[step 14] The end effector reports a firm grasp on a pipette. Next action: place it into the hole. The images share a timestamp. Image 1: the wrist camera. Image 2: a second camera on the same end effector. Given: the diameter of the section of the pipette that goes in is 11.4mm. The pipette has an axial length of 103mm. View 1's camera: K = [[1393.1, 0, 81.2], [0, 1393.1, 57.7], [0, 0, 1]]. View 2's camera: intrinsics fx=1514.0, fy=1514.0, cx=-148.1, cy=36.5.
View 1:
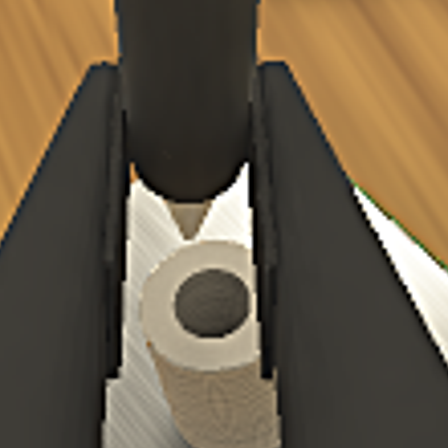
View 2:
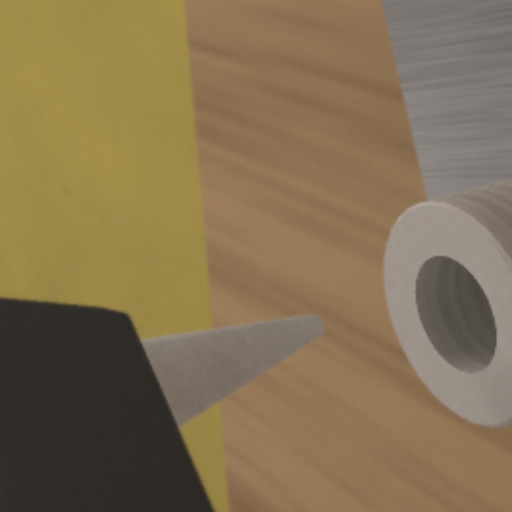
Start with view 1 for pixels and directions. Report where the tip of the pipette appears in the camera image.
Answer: x=189, y=233
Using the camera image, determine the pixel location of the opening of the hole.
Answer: x=212, y=303
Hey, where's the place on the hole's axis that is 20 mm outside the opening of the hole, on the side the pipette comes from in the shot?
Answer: x=194, y=235
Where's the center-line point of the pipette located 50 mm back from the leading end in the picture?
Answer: x=187, y=85
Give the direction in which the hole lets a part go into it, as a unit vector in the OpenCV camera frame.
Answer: [0.20, 0.61, 0.77]
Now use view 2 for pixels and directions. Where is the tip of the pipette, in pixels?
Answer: x=315, y=325
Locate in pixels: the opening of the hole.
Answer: x=454, y=314
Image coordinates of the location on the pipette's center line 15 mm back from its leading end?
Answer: x=205, y=366
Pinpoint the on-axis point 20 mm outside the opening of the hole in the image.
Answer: x=281, y=363
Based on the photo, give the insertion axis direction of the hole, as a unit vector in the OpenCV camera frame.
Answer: [0.94, -0.19, 0.28]
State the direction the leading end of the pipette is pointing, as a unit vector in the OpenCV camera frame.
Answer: [0.85, -0.17, 0.49]
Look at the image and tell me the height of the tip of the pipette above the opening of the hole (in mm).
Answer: 12.6 mm
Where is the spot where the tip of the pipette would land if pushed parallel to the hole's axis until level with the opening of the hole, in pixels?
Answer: x=420, y=296
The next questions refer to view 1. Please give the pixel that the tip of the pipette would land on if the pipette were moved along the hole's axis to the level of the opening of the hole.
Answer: x=200, y=275
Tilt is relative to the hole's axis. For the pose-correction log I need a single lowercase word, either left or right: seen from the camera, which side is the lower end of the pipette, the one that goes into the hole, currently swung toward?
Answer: left
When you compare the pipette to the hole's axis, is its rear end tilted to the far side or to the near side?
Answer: near side
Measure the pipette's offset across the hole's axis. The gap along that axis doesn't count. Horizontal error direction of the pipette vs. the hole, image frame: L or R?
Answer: L
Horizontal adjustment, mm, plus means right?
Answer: 0.7 mm
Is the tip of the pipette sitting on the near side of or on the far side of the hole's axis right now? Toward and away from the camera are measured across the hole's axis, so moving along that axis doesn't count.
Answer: far side
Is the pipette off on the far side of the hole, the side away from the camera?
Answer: Yes
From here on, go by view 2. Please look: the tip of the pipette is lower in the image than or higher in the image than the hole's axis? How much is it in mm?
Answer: higher, 2.6 mm
